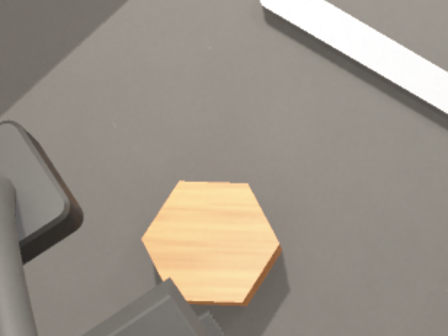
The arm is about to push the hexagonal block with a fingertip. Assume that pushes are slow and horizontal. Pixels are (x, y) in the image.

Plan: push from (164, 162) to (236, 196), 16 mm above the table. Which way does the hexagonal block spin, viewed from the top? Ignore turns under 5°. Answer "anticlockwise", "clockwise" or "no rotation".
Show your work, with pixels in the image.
In the image, it goes mostly right.
The center of mass is at (213, 244).
The push's line passes above the center of mass.
Pushing right, above the center of mass, turns it clockwise.
Answer: clockwise
